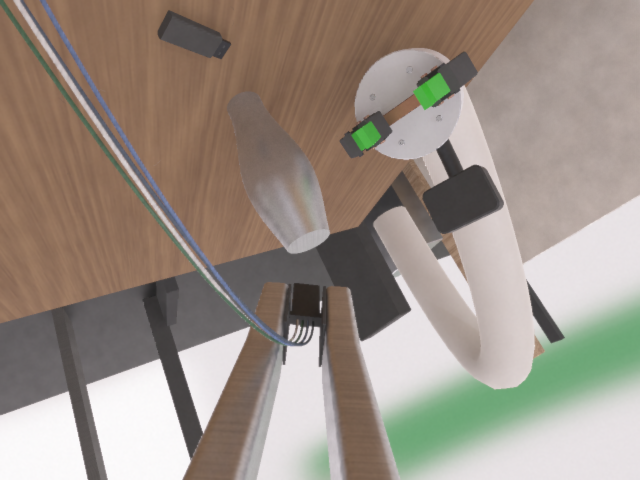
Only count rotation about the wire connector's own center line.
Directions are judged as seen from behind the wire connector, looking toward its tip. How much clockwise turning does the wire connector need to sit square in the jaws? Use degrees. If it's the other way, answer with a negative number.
-4

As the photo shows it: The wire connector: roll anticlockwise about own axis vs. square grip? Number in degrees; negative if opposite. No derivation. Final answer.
-4
